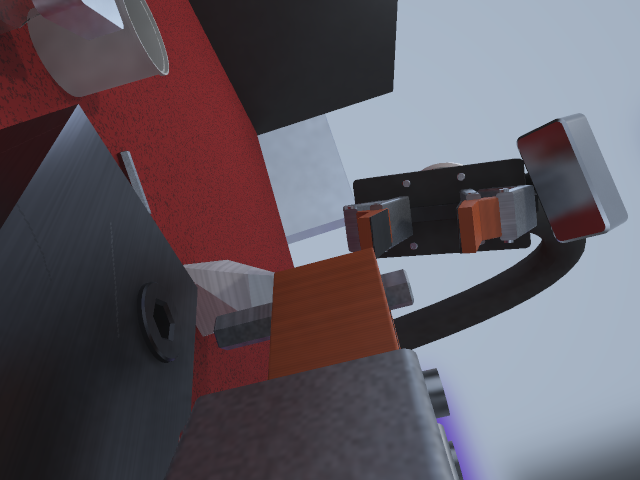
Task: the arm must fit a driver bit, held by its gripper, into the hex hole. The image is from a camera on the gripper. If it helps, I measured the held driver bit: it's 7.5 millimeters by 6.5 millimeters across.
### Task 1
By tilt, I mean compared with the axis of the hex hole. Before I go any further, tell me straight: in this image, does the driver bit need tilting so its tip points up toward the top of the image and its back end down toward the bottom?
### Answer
No
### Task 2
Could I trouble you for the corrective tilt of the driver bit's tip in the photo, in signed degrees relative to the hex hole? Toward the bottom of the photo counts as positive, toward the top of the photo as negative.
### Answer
+3°
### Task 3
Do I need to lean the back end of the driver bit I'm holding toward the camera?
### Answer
No.
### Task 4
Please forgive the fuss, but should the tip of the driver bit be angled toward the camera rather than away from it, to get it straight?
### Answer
Yes
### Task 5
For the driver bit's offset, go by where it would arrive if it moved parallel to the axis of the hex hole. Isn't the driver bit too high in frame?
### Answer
No
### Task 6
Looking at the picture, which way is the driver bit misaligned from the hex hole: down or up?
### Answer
Down
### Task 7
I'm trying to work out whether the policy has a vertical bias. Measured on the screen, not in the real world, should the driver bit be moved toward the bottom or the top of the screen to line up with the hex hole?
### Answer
Top
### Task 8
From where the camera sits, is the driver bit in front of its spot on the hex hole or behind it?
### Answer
behind
